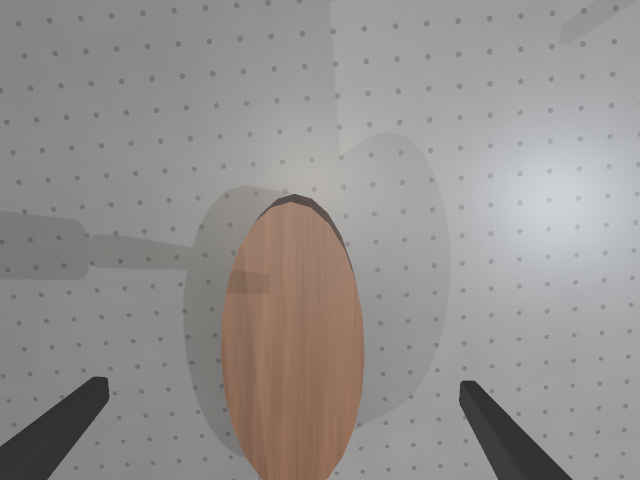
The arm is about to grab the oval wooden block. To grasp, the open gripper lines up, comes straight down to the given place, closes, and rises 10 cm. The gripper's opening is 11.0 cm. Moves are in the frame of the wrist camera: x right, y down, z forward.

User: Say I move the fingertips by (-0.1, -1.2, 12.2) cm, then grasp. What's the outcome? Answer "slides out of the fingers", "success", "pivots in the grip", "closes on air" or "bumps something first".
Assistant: success

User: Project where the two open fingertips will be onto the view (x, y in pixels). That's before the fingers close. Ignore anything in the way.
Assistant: (200, 301) and (395, 303)

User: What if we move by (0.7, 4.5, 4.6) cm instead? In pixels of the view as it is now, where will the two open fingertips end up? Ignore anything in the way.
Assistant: (174, 464) and (443, 466)

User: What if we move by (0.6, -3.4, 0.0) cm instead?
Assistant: (129, 279) and (479, 283)

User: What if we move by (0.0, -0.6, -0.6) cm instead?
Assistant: (100, 375) and (465, 378)

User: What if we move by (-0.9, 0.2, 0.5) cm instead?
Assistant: (88, 389) and (427, 392)
